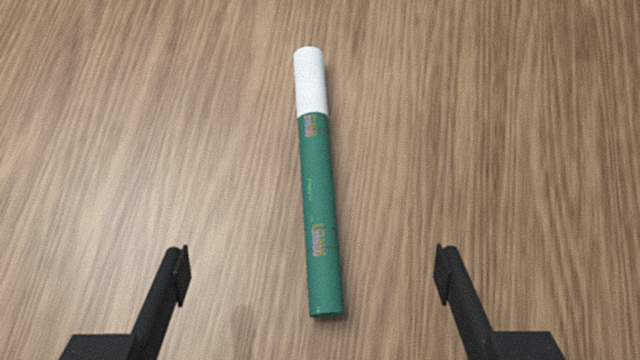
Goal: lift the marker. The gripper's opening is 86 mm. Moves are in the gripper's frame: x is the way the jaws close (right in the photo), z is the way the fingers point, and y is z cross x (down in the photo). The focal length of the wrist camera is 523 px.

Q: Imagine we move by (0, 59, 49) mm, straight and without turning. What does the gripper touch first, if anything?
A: The table

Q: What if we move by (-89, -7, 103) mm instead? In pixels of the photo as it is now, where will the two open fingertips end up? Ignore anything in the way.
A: (57, 133) and (224, 133)

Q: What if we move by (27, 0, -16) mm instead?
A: (262, 290) and (526, 289)
